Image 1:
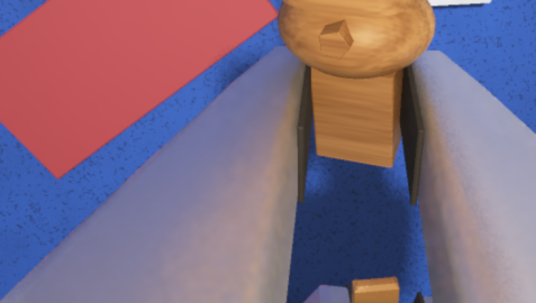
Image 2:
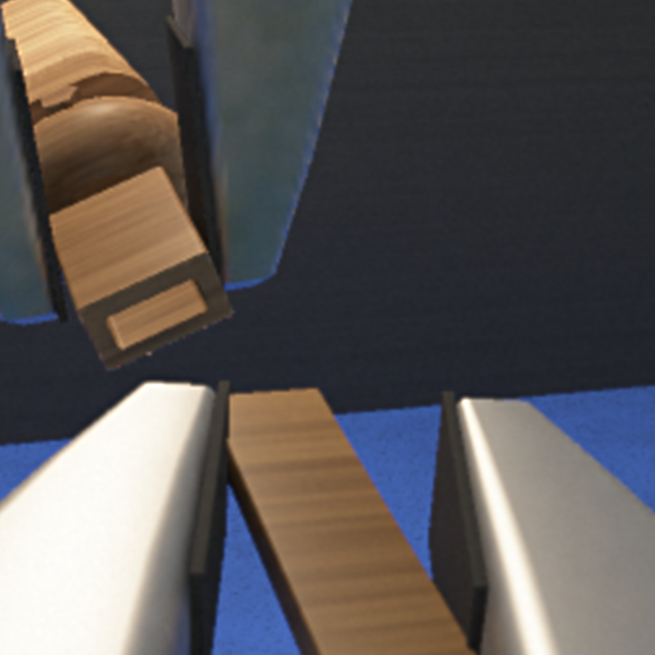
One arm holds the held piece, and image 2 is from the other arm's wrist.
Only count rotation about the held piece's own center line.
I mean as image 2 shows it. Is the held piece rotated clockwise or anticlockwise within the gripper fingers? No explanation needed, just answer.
anticlockwise
